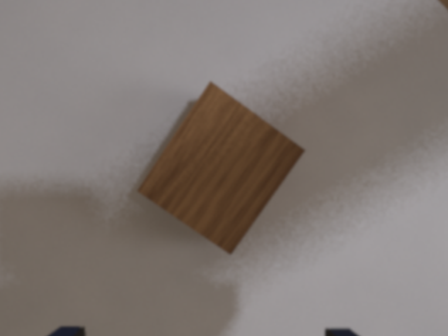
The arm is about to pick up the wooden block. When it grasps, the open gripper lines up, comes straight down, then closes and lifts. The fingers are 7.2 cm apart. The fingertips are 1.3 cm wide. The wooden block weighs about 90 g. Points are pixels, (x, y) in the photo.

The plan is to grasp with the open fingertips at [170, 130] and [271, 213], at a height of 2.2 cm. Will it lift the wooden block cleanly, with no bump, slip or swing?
Yes
